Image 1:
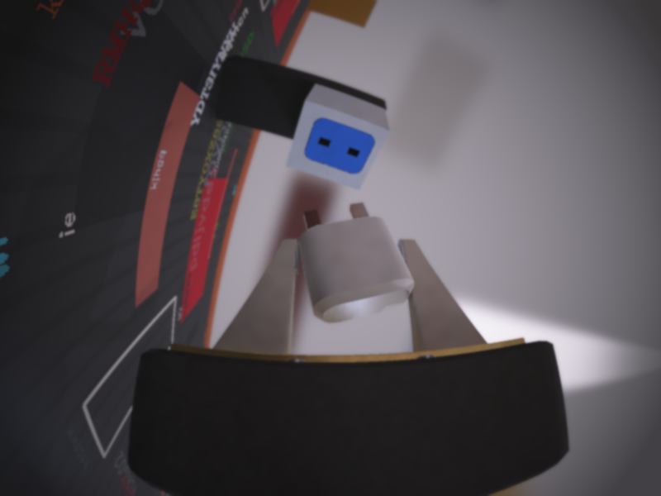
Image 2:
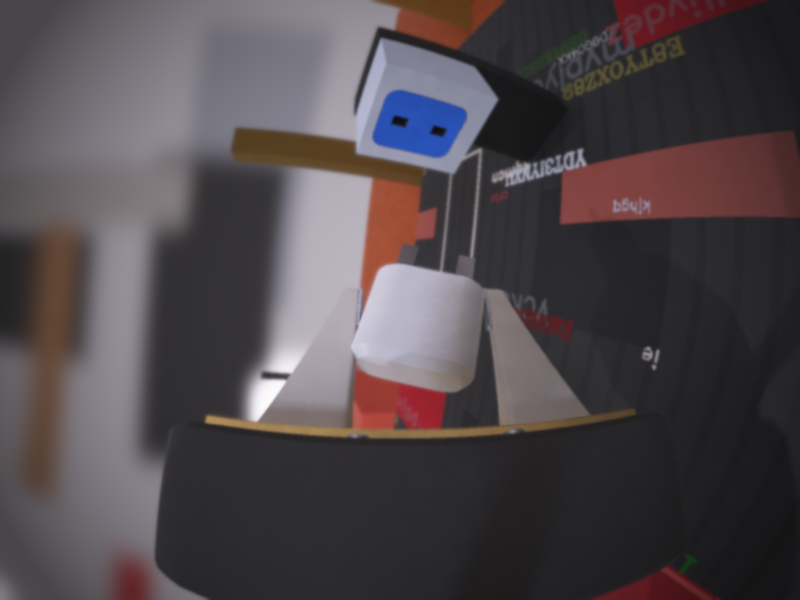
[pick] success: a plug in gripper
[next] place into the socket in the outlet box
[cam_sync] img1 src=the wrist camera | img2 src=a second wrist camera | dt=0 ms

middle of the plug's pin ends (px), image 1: (333, 208)
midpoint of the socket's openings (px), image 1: (338, 147)
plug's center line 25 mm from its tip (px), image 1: (348, 251)
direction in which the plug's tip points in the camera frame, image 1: [-0.24, -0.78, 0.58]
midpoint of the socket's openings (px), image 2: (419, 126)
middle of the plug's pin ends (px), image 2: (438, 253)
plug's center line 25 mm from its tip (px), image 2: (426, 306)
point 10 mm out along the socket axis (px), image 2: (422, 136)
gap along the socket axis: 79 mm
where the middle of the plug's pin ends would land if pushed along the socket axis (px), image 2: (413, 138)
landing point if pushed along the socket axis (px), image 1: (343, 137)

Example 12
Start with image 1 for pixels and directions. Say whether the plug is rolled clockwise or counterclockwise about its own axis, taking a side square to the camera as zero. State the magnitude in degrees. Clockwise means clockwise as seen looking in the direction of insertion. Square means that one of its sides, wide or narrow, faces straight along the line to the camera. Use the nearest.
15.0° clockwise

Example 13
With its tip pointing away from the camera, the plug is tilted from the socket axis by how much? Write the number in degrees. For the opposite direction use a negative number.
-2.9

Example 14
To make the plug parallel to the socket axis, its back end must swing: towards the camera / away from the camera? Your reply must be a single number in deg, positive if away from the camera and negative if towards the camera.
-2.9

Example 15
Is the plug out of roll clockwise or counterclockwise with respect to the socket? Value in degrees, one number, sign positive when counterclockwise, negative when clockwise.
18.2

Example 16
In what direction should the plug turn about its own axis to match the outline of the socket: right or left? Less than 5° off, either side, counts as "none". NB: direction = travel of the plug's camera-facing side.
right

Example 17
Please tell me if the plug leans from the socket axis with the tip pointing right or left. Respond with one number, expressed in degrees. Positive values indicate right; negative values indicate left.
-19.7

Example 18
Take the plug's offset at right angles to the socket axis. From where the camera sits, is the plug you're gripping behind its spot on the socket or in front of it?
In front

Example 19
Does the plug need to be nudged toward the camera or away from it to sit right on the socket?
Away from it

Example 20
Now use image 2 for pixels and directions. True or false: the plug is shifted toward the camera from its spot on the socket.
False

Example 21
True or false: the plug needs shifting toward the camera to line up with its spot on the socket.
True

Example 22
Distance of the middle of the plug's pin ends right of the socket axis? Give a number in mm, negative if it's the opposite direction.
-5

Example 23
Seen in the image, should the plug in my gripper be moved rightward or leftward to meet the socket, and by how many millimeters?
Rightward, 5 mm
